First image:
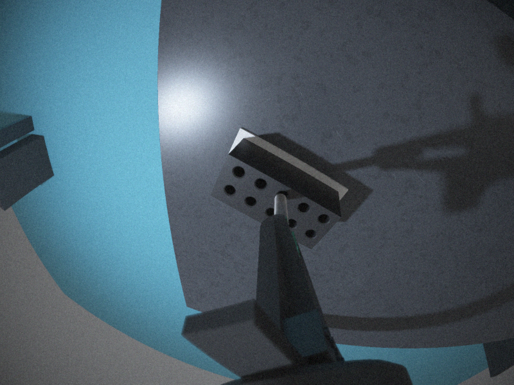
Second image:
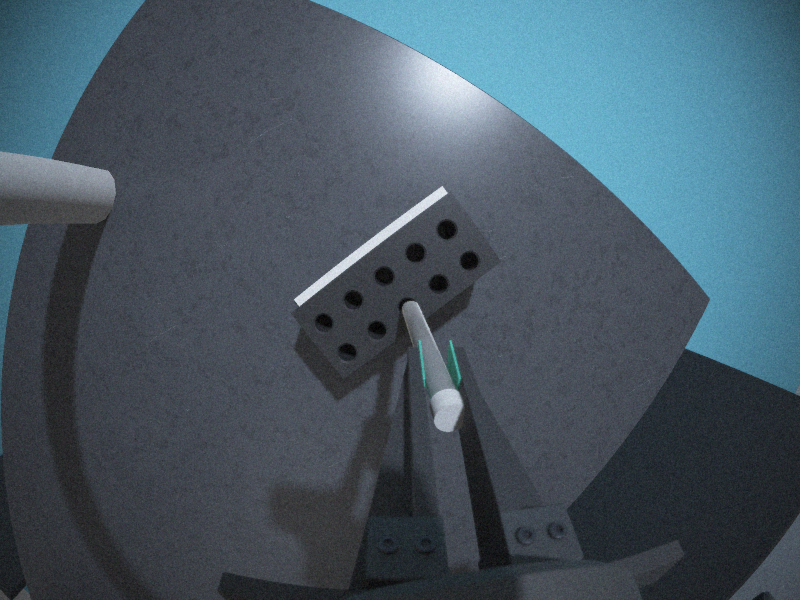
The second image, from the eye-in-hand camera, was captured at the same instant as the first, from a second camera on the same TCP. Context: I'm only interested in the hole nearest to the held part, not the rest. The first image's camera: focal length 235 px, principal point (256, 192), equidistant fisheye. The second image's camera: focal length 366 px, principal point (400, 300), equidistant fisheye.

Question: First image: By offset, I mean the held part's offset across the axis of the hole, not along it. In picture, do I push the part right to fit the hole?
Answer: Yes
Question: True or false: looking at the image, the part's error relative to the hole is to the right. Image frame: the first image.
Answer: False
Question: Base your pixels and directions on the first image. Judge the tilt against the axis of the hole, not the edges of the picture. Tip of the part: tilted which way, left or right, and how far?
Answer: 7° to the left
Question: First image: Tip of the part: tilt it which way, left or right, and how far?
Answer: 7° to the right
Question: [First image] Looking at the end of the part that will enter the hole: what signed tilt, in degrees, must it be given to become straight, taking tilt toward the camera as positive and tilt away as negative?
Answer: 13°
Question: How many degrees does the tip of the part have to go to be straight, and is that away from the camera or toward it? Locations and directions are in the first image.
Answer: 13°, toward the camera
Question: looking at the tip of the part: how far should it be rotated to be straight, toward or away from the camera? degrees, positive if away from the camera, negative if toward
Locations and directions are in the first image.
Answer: -13°
